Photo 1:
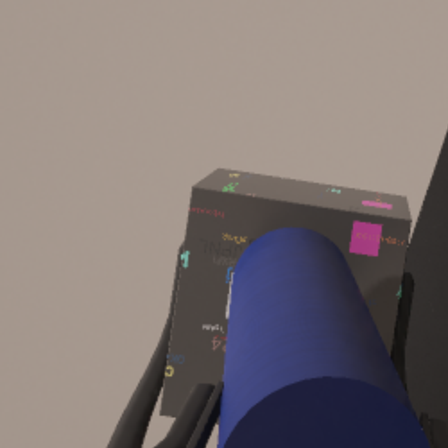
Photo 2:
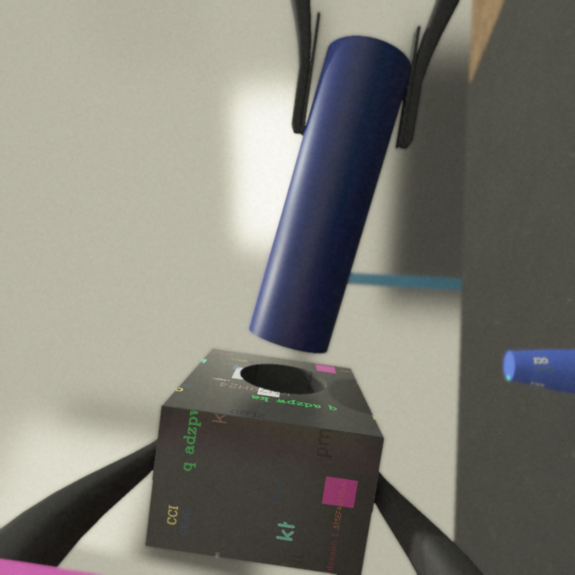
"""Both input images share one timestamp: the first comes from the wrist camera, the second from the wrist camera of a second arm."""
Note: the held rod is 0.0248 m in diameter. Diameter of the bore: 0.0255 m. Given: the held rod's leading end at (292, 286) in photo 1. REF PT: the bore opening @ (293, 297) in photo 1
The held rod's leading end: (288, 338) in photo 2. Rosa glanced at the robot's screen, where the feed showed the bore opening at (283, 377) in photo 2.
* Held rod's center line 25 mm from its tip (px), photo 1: (298, 324)
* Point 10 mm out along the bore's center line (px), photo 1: (289, 311)
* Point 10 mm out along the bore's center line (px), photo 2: (288, 344)
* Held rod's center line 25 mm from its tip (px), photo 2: (311, 259)
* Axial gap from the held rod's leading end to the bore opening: 10.3 mm
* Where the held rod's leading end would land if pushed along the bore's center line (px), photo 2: (283, 372)
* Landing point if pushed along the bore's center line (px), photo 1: (296, 274)
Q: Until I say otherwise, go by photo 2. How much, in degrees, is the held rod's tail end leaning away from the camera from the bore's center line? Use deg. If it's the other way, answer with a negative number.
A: 1
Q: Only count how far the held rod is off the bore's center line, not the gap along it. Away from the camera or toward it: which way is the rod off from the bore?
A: away
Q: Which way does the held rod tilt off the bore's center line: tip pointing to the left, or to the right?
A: Left
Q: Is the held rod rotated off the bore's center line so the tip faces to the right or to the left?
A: Left
